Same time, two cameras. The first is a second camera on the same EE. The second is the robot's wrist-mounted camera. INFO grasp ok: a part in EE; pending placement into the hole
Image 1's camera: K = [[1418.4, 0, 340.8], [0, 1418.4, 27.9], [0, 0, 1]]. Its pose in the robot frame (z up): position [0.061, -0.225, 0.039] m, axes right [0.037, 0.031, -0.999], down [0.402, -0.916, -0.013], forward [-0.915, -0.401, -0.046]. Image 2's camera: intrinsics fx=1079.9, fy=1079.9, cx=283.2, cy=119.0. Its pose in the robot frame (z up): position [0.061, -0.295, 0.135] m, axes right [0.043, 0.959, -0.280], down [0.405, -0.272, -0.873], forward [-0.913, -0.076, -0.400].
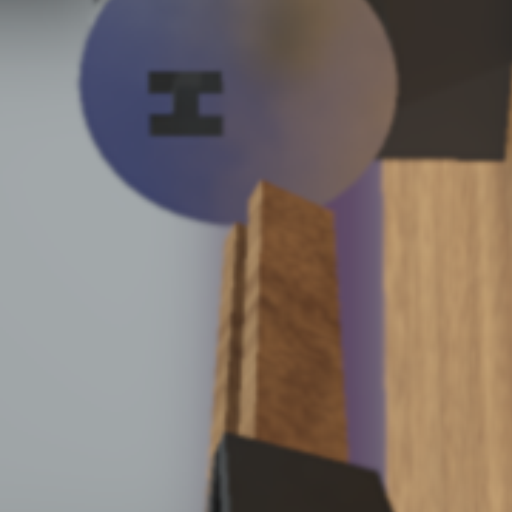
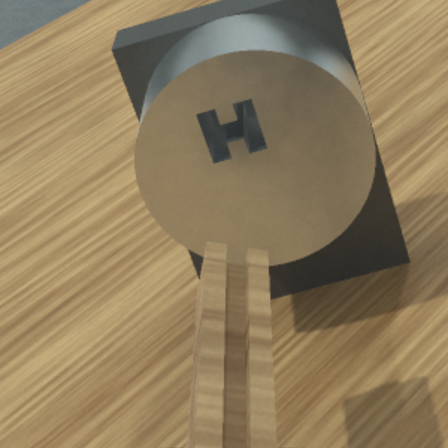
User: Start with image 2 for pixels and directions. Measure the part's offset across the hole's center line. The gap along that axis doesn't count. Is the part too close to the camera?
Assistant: No.
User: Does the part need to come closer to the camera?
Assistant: Yes.
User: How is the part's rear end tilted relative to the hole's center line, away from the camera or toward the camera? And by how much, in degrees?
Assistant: 0 degrees
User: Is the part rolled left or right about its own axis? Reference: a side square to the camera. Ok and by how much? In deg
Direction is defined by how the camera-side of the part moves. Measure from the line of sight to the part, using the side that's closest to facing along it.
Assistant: right, 9 degrees
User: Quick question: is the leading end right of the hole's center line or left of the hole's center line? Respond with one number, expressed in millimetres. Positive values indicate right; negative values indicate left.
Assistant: 0.4
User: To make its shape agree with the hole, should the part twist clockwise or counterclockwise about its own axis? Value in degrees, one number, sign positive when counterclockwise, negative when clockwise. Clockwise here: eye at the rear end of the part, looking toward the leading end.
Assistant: 27
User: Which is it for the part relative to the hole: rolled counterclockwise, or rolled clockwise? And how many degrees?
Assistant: clockwise, 27 degrees
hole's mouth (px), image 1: [185, 104]
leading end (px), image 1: [278, 224]
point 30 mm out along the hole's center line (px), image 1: [170, 210]
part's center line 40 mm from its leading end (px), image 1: [277, 423]
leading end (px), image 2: [232, 270]
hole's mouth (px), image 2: [232, 131]
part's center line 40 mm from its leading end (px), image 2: [230, 422]
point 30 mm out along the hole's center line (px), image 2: [230, 206]
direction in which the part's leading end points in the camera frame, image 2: [-0.04, -0.41, 0.91]
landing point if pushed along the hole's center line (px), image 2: [233, 198]
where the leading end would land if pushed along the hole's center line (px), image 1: [279, 129]
